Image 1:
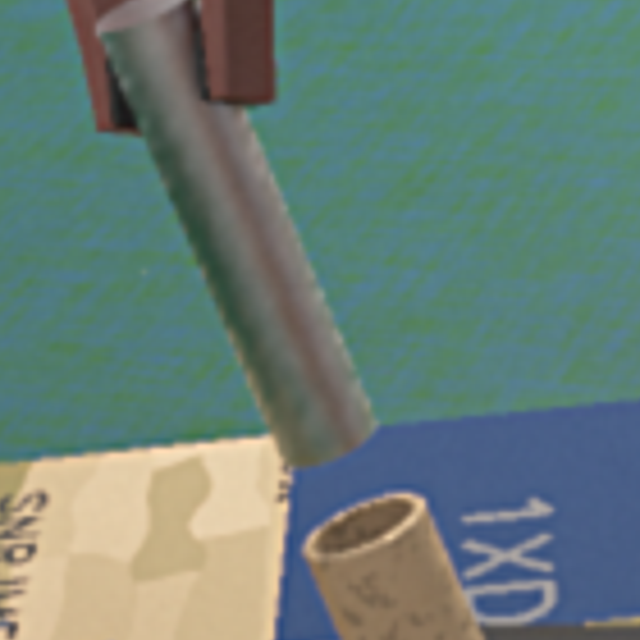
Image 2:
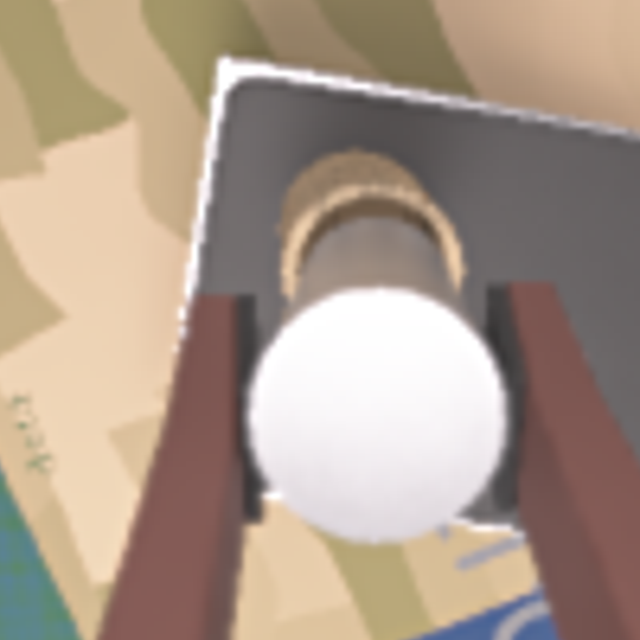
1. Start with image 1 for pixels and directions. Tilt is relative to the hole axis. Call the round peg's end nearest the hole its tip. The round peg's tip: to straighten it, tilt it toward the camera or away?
Toward, by 5°.

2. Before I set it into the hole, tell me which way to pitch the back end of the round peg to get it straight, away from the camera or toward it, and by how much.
Away from the camera by 5°
